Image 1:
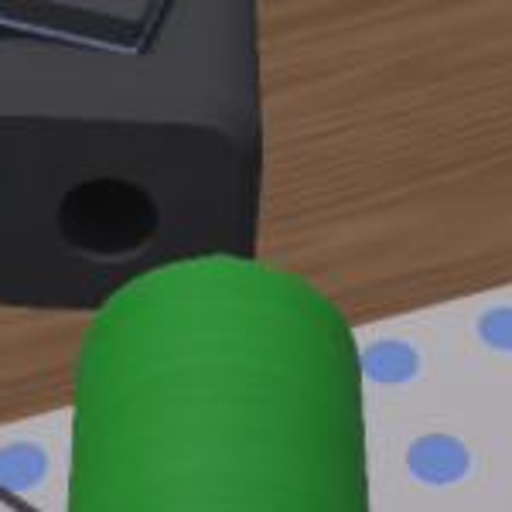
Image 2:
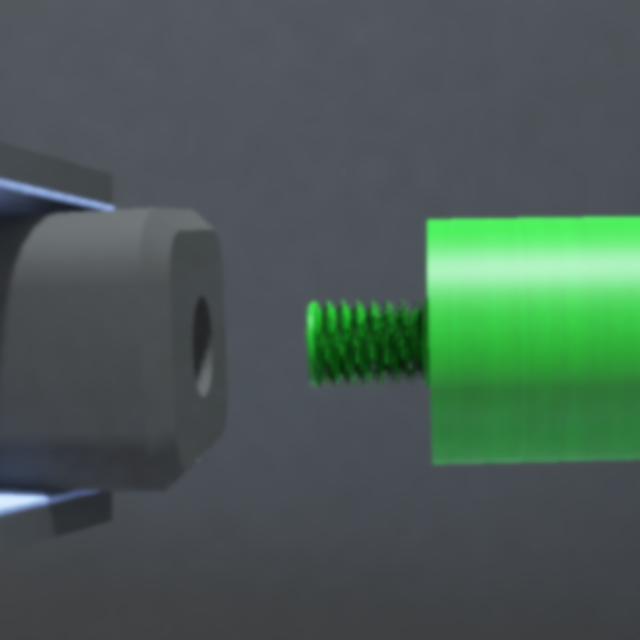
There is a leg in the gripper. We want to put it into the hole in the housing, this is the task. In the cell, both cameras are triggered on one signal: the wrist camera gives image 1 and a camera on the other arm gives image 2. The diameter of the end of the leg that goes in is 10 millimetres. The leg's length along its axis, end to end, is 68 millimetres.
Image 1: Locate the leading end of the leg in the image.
(218, 292)
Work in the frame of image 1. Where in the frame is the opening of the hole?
(107, 220)
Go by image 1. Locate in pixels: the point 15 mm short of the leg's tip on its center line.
(218, 389)
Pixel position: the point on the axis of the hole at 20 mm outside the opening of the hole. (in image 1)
(95, 339)
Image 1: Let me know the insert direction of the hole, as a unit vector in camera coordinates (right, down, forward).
[0.00, -0.44, 0.90]
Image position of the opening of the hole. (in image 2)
(203, 346)
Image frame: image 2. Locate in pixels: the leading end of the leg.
(311, 344)
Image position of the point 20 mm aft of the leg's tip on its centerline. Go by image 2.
(498, 340)
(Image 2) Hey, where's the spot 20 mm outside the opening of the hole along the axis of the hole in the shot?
(397, 342)
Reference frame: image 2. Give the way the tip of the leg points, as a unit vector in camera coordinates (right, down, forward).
[-0.95, 0.02, 0.31]
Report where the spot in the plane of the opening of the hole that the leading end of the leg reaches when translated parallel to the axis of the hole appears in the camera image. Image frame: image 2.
(223, 346)
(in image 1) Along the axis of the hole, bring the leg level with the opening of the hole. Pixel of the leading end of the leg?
(218, 235)
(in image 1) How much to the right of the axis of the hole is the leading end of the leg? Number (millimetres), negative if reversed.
12
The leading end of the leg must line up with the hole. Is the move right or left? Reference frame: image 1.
left
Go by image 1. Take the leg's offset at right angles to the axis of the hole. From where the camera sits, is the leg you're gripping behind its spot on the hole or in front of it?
Behind
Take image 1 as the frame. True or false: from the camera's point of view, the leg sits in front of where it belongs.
False
